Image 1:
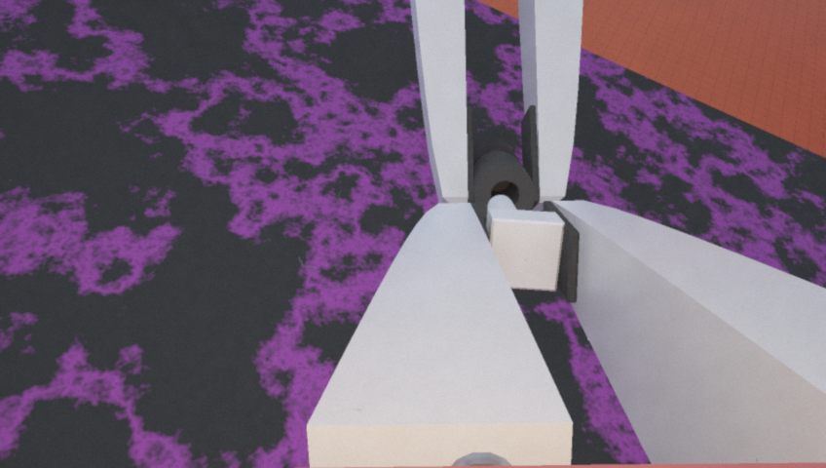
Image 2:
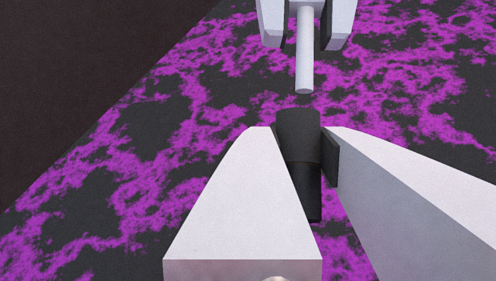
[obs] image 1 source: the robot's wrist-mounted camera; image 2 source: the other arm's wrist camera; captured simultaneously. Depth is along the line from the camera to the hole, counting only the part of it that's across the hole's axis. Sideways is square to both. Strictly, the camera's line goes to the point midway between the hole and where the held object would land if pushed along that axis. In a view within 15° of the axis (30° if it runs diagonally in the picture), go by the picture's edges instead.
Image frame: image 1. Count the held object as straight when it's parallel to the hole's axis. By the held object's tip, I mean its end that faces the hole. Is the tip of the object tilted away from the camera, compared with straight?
Yes

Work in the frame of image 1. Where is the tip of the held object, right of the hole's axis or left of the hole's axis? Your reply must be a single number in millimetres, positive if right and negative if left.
-2.7

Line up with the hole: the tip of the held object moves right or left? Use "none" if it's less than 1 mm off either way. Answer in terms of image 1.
Right

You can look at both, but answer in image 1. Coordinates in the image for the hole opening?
x=505, y=195

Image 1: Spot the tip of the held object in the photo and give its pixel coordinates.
x=500, y=207

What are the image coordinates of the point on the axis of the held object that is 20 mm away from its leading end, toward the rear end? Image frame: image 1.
x=508, y=224

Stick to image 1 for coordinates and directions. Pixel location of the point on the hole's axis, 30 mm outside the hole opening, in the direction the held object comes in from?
x=519, y=227

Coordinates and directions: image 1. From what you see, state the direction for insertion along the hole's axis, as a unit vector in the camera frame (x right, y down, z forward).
[0.01, -0.33, 0.95]

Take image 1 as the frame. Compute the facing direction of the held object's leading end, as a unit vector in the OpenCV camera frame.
[0.02, -0.26, 0.97]

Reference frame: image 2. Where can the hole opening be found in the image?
x=298, y=114

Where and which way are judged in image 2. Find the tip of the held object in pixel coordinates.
x=304, y=91

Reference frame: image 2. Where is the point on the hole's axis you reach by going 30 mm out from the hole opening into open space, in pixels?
x=298, y=47

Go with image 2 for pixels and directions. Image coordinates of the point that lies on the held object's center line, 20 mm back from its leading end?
x=304, y=46

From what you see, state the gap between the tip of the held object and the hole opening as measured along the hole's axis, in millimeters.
10.5

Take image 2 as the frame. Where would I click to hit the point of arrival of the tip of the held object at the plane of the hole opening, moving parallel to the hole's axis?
x=304, y=115

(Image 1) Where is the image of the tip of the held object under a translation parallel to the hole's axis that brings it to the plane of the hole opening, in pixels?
x=496, y=197

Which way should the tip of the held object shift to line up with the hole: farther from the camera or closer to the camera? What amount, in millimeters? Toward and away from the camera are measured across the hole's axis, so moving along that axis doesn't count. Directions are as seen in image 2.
1.0 mm closer

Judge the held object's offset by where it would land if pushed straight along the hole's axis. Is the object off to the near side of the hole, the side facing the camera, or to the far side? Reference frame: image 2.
far
